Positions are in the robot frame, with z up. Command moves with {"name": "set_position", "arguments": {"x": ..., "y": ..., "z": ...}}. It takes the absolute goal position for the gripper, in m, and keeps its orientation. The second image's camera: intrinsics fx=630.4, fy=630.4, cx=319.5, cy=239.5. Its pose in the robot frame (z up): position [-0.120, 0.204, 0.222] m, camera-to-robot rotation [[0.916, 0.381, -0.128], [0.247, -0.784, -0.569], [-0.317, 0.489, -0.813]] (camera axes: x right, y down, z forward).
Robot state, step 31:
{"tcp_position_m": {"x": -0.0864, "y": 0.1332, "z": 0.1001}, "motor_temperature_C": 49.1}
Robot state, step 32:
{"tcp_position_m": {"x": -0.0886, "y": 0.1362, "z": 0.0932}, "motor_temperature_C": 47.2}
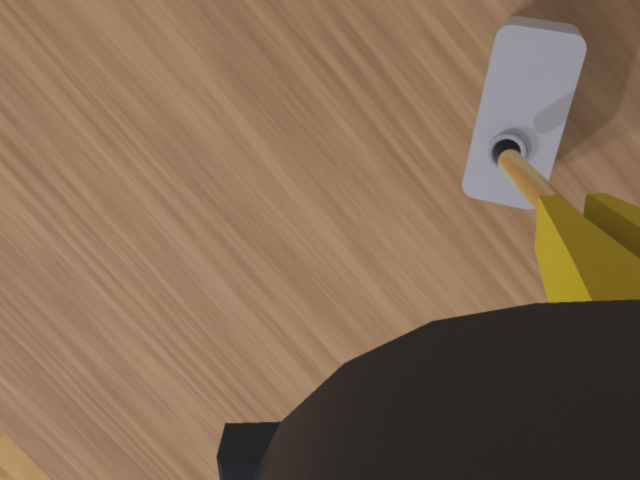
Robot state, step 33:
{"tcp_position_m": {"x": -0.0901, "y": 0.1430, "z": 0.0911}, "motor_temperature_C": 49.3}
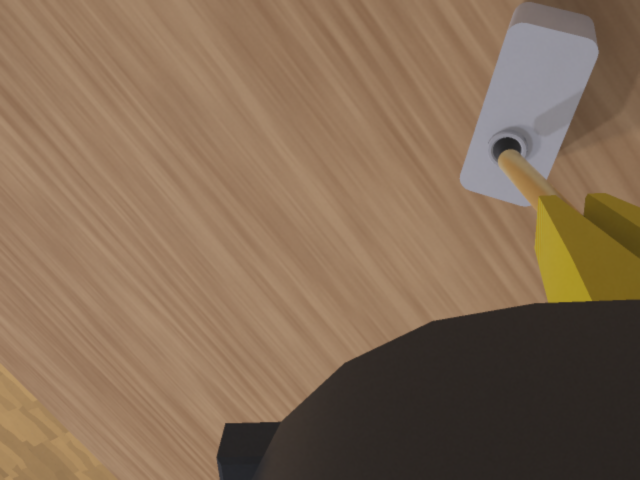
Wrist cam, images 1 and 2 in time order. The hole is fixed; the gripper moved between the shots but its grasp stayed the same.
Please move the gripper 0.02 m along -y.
{"name": "set_position", "arguments": {"x": -0.0901, "y": 0.1230, "z": 0.0911}}
